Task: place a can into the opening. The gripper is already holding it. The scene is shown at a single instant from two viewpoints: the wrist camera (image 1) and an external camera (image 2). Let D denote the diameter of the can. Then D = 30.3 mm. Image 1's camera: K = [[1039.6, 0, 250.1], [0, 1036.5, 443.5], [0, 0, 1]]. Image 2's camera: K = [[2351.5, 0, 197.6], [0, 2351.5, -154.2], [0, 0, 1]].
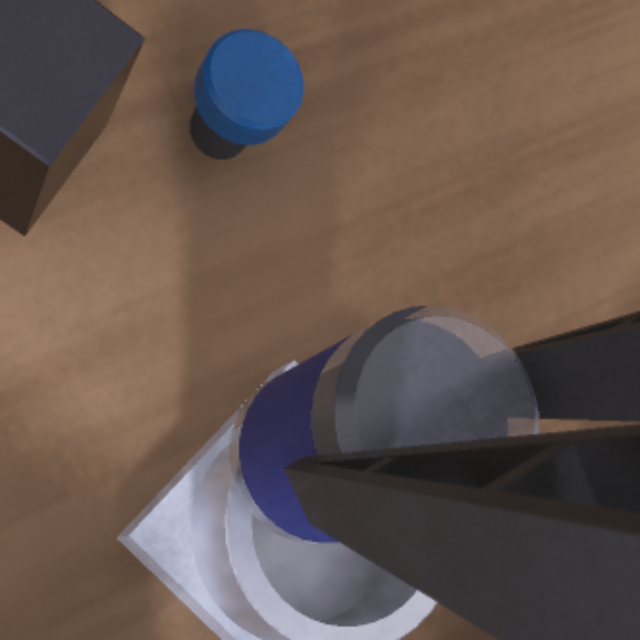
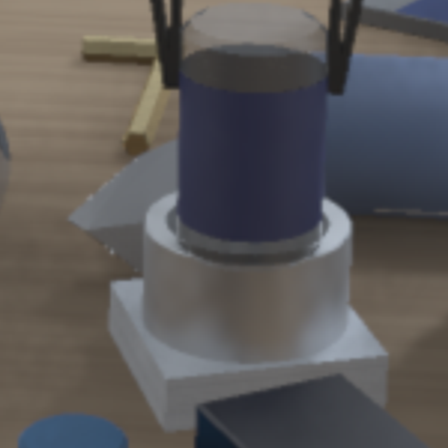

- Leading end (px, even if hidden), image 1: (309, 457)
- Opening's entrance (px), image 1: (346, 525)
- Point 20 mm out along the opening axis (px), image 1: (397, 518)
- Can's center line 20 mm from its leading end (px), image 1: (355, 443)
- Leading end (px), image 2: (248, 246)
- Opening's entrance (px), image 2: (247, 221)
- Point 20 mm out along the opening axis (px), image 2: (250, 133)
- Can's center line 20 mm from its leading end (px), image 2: (251, 156)
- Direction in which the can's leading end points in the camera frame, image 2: [-0.02, 0.97, 0.24]
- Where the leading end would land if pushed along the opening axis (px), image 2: (248, 246)
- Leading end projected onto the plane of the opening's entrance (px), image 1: (308, 457)

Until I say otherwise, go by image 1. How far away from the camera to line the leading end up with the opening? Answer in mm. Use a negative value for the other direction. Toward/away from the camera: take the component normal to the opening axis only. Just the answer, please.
4.3

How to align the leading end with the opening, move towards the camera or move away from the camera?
Away
